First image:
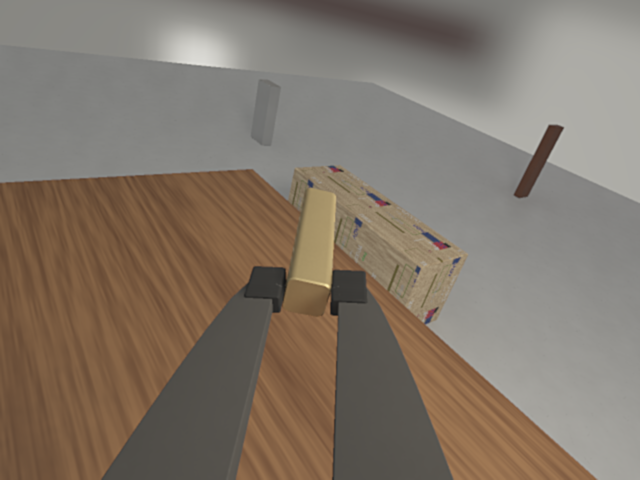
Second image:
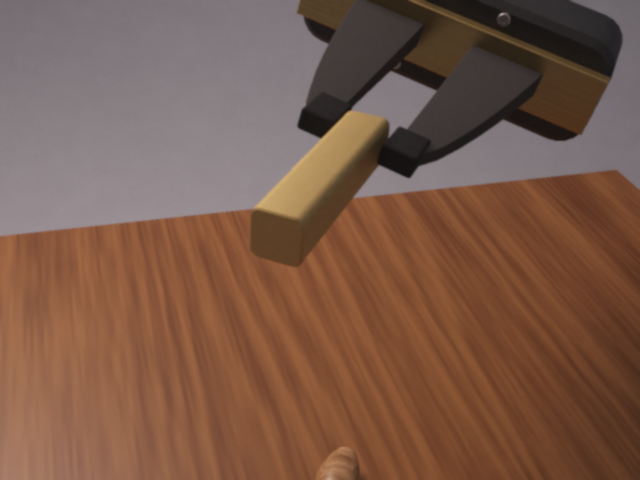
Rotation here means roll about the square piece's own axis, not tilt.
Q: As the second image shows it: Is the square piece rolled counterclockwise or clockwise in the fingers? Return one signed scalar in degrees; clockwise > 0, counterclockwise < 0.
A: -12
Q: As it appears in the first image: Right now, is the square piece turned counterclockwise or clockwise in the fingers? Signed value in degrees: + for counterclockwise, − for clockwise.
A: -12
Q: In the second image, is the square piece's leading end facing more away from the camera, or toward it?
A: toward
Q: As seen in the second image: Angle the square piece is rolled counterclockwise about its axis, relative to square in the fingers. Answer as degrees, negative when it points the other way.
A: 12
